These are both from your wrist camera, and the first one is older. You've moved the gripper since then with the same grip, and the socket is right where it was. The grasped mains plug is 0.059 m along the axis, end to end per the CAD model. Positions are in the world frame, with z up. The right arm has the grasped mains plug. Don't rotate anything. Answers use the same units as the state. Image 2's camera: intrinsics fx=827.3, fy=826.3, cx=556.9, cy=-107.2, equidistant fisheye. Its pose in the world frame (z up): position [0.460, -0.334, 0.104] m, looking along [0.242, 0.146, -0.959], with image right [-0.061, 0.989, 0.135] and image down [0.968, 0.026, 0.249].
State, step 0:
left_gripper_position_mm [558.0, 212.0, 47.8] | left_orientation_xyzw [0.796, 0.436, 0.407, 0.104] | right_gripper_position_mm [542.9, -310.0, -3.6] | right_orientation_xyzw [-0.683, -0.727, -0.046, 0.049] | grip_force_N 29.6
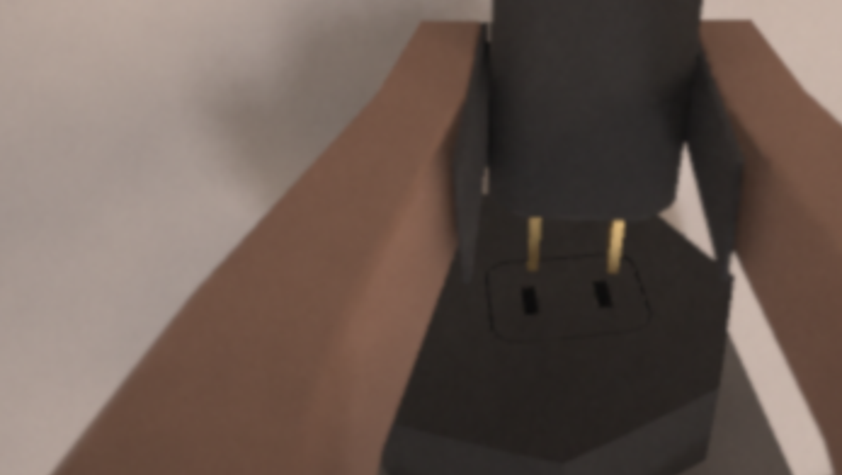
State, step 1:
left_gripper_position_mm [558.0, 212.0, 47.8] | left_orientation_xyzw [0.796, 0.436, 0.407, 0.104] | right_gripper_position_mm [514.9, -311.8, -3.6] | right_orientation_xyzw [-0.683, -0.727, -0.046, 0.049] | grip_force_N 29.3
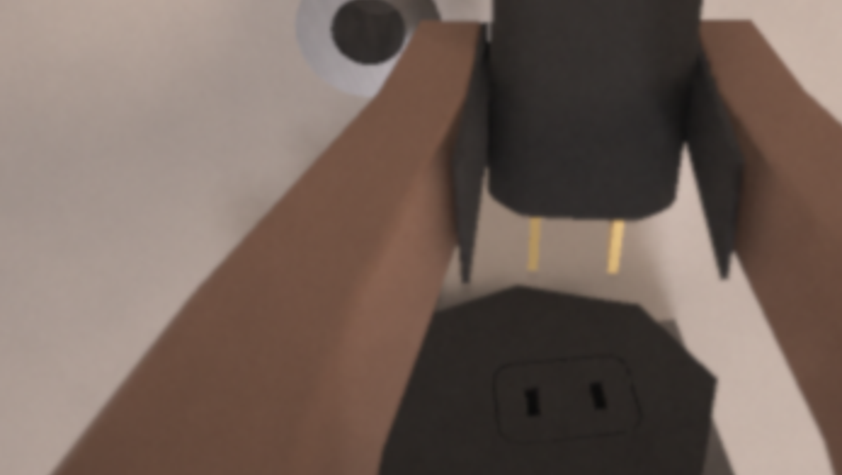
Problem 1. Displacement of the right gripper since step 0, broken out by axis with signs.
[-28.0, -1.8, 0.0]
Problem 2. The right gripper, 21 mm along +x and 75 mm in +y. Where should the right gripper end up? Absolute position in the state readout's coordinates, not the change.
[535.9, -236.8, -3.6]
